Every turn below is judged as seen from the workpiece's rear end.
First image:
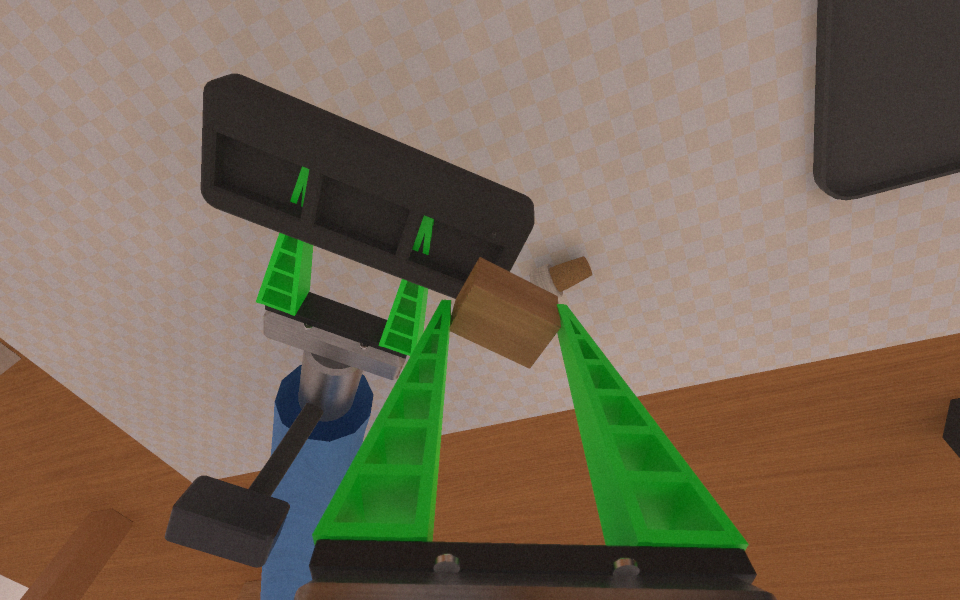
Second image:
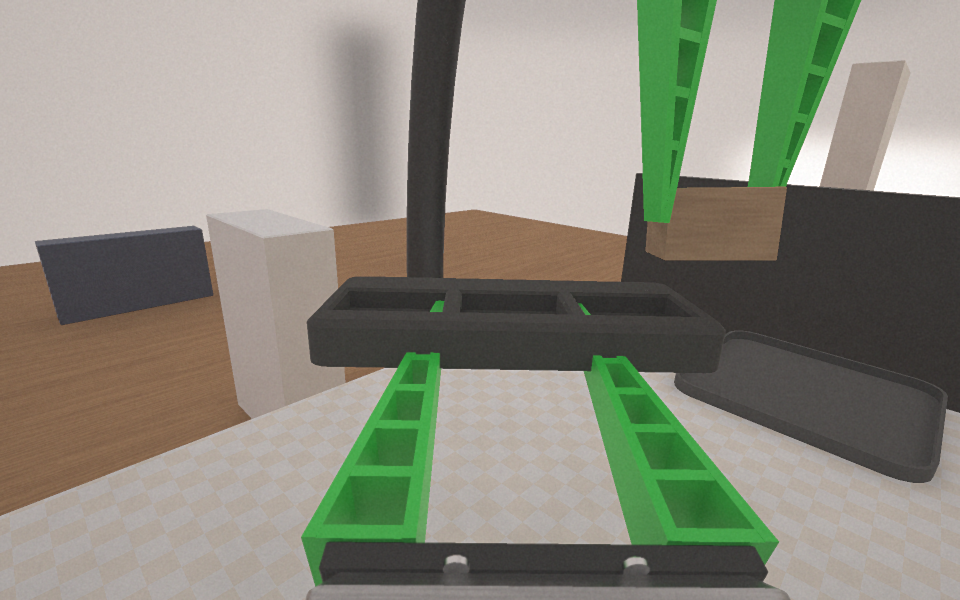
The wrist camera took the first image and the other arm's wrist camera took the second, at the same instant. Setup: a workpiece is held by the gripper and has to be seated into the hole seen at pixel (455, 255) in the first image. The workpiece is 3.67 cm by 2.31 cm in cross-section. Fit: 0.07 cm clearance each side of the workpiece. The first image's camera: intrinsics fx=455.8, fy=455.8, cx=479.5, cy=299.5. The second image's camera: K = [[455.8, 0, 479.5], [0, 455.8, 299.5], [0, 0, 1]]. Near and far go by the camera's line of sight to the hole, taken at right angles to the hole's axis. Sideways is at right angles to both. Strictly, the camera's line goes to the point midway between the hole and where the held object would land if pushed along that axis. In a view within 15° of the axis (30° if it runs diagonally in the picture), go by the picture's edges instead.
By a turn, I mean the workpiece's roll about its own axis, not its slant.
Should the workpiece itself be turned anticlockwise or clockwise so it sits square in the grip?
anticlockwise
